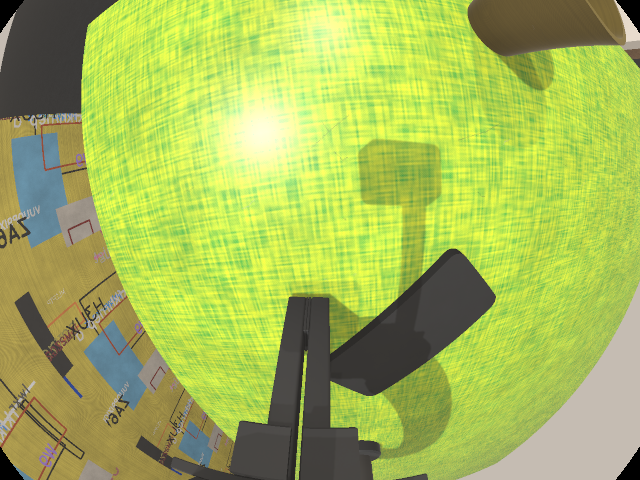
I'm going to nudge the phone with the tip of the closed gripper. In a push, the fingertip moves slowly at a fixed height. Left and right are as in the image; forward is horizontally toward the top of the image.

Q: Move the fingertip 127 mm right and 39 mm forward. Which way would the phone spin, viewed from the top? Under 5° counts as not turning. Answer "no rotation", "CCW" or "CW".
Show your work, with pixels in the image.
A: The push goes from [309, 308] to [483, 256].
In the image, it goes mostly right.
The center of mass is at [408, 338].
The push's line passes above the center of mass.
Pushing right, above the center of mass, turns it clockwise.
Answer: CW

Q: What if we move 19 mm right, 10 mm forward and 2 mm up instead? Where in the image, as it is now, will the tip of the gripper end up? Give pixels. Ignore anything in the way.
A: [337, 298]

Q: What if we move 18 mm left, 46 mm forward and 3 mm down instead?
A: [280, 245]
